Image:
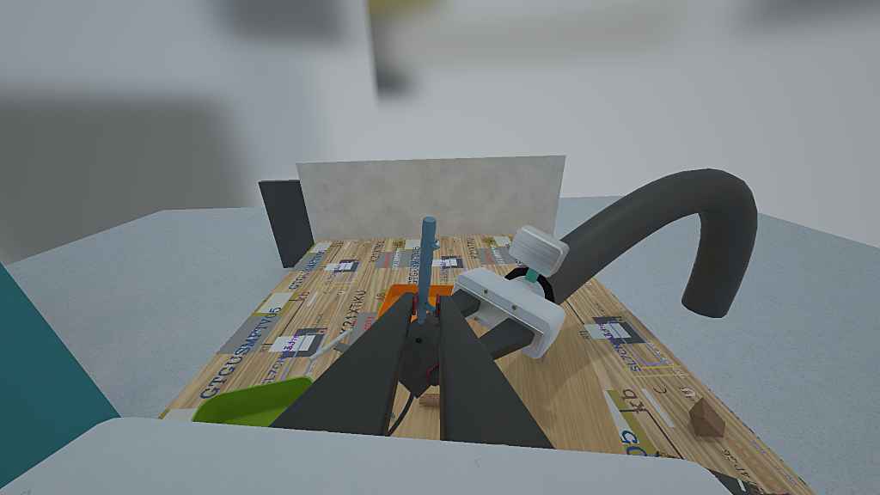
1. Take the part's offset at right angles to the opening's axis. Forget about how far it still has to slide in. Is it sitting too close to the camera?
No
